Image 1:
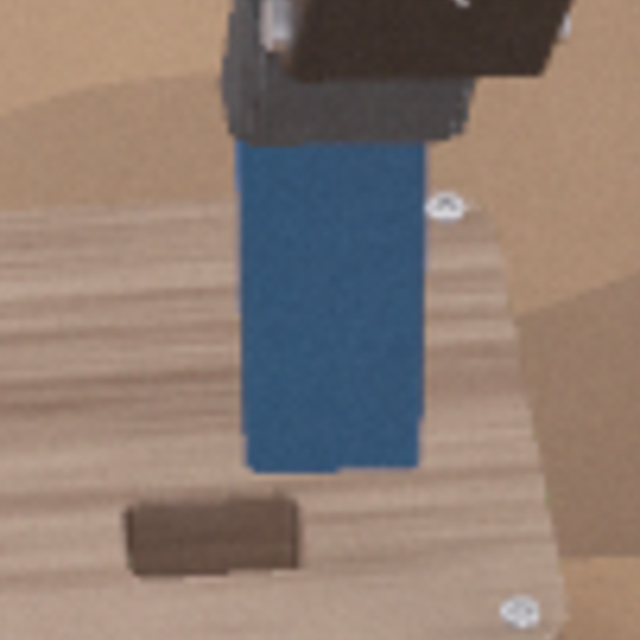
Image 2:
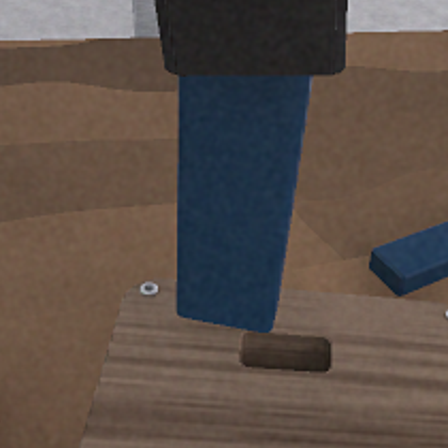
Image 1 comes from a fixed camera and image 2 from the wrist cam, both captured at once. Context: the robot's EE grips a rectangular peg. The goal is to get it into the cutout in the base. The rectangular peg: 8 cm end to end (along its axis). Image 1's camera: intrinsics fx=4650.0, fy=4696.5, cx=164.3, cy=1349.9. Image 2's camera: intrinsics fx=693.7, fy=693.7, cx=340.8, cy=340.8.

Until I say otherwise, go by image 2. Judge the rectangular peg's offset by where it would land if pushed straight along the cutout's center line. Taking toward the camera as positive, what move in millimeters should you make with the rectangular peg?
-1.3 mm
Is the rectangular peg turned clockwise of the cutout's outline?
Yes.
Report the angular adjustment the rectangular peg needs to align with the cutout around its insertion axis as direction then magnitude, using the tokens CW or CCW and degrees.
CCW 7
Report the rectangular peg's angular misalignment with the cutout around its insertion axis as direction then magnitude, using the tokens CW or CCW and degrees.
CW 7
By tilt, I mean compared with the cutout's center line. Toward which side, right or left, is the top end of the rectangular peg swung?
right
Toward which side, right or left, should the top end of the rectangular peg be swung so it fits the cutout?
left
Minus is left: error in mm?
-12.5 mm
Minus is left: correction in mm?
12.5 mm
